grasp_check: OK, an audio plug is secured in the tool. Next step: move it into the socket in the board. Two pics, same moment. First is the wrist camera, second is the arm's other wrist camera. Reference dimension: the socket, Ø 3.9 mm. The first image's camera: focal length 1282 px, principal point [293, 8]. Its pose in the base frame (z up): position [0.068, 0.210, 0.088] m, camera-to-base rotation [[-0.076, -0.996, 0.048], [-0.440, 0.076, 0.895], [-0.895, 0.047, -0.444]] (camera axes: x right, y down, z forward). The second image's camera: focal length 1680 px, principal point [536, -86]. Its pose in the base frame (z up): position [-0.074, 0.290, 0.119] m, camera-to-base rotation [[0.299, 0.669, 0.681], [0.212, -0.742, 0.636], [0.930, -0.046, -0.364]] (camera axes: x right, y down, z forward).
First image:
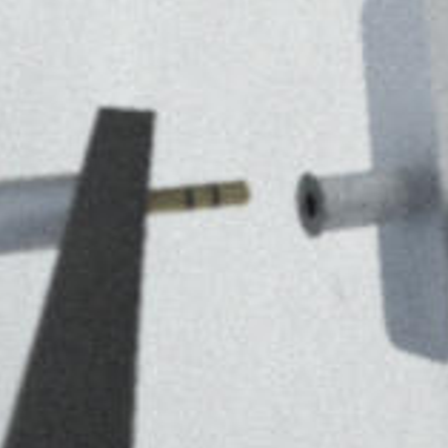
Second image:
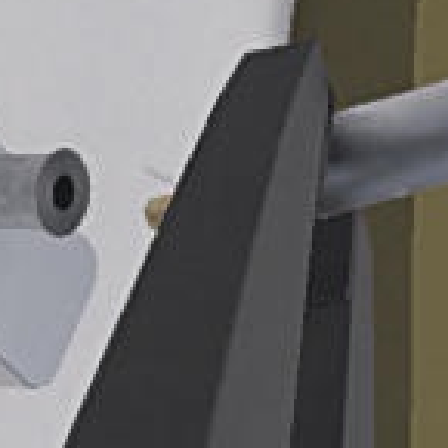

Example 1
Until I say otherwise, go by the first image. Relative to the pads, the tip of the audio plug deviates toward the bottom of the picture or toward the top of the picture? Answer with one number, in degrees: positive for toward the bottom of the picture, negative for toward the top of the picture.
-8
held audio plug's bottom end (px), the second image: [149, 216]
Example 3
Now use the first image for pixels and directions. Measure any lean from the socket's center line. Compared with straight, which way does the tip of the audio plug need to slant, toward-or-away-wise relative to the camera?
Away from the camera
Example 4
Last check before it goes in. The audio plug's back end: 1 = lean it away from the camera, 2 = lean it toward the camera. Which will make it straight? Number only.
2
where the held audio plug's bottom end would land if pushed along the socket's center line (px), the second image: [73, 215]
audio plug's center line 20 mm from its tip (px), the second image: [330, 165]
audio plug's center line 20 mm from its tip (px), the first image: [99, 206]
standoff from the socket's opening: 9.4 mm
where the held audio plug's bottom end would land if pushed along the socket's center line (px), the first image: [312, 184]
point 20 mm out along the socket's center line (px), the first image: [175, 223]
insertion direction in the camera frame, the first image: [0.89, -0.05, 0.44]
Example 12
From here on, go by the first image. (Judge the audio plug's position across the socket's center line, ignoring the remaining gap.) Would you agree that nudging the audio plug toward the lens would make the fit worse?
Yes
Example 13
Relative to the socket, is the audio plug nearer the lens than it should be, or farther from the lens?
Nearer
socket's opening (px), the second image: [63, 192]
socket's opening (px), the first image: [310, 205]
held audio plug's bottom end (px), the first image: [249, 191]
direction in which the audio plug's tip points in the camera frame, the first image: [0.99, -0.08, 0.14]
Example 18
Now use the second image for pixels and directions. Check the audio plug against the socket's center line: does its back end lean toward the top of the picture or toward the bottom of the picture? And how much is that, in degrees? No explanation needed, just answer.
16° up
